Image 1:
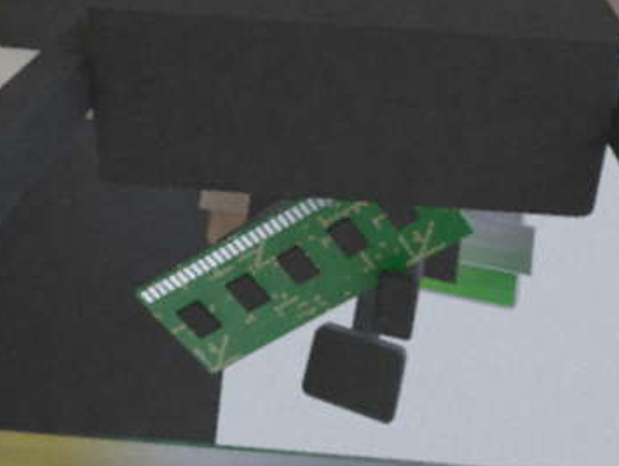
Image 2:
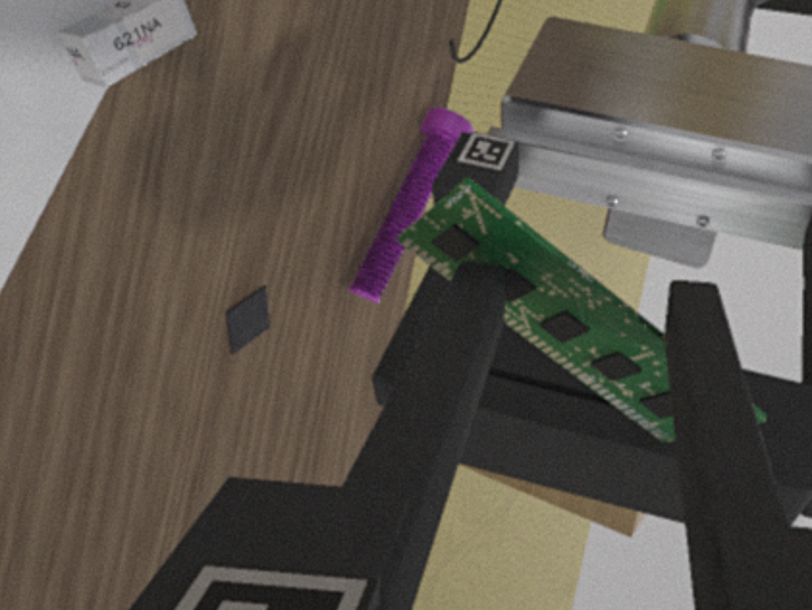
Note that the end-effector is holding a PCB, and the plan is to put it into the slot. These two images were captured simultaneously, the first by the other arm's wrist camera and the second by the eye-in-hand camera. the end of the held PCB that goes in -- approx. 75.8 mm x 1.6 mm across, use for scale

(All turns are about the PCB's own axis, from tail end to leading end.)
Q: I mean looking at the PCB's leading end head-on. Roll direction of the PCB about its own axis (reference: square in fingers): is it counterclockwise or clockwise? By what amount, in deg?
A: 21° counterclockwise
